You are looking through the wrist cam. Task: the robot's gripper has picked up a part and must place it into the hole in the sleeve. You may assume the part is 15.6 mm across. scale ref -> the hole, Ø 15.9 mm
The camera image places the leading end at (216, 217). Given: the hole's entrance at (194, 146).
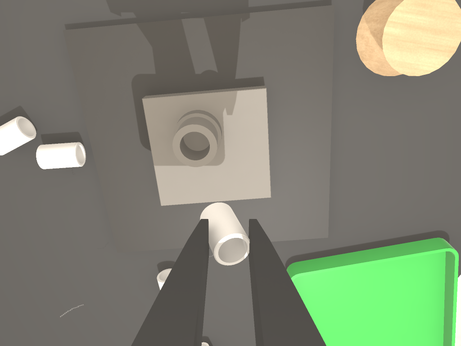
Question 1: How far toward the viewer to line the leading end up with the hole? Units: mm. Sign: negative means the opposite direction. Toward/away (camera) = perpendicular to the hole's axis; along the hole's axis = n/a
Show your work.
Leading end at (216, 217), hole at (194, 146)
Gap along the axis ≈ 36.5 mm
Pushed straight in, it lands at (218, 184)
Its miss has a component of 33.7 px away from the viewer
Scale that way ≈ 1.72 px/mm
Offset = 33.7 / 1.72 = 19.6 mm
=> 19.6
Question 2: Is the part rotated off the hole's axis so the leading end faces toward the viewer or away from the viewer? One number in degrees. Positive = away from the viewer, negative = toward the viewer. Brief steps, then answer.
Leading end at (216, 217)
20 mm back along its center line: (229, 243)
If it were straight, that would be at (215, 242)
The difference has a component of 1.0 px away from the viewer
At about 2.11 px/mm, that's 1.0 / 2.11 = 0.5 mm
Its back end leans asin(0.5 / 20) = 1° that way, so its leading end points toward the viewer
=> -1
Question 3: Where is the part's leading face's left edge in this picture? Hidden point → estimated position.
(200, 217)
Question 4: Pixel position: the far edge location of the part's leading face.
(213, 231)
